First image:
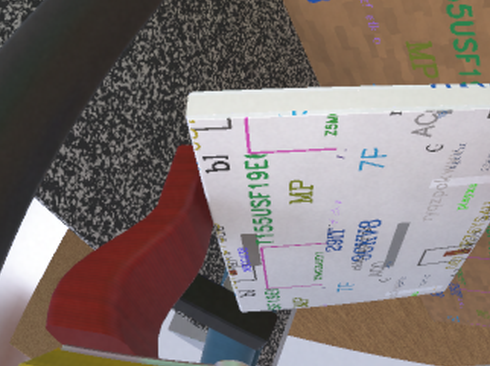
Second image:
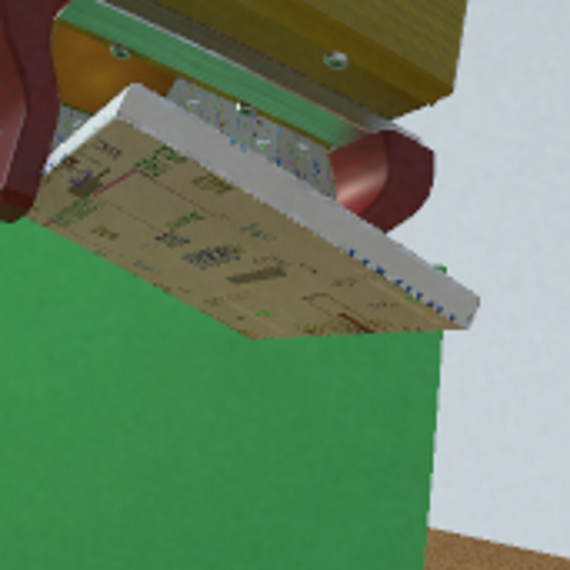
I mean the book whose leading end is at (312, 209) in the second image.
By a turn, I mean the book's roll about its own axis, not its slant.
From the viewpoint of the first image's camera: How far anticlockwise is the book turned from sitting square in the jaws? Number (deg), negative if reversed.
9
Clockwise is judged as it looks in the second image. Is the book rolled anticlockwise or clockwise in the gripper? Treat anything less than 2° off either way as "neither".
Clockwise
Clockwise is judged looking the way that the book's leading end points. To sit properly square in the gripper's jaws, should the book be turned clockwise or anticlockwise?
Clockwise
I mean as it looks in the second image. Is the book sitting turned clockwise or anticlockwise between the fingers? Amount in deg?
Clockwise, 9°
